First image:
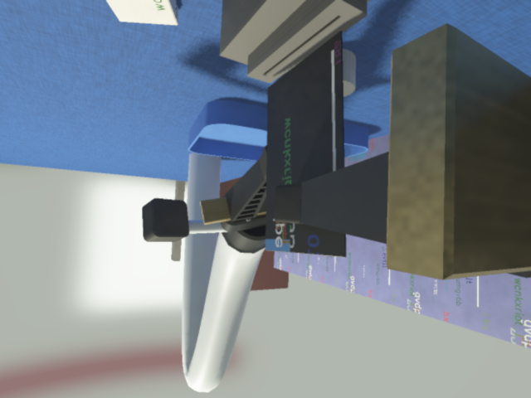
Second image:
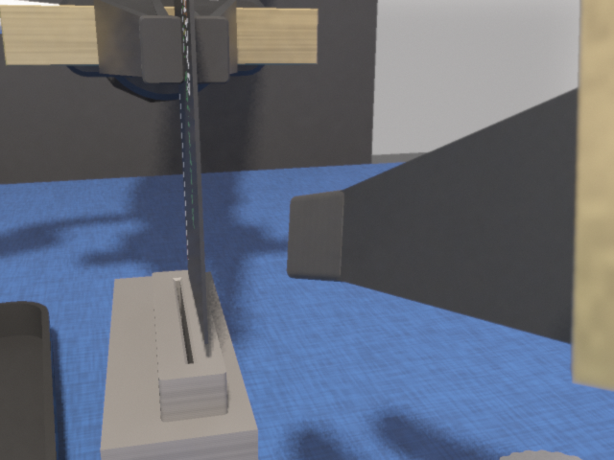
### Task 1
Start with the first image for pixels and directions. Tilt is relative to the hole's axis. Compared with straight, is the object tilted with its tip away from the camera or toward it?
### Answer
It's tilted with its tip away from the camera.
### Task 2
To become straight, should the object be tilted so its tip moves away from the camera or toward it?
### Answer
It should be tilted so its tip moves toward the camera.
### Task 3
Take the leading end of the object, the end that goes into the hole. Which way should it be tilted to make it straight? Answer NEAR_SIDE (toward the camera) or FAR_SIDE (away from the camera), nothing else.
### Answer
NEAR_SIDE
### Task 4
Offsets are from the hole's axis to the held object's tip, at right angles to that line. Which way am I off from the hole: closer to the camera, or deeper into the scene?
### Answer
Deeper into the scene.
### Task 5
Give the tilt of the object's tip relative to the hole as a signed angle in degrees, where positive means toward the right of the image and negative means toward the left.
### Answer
-2°
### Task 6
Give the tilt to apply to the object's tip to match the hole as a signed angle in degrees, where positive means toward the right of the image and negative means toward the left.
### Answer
+2°
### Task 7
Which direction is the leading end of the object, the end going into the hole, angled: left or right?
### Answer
left
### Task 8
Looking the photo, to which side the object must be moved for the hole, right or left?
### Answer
Left
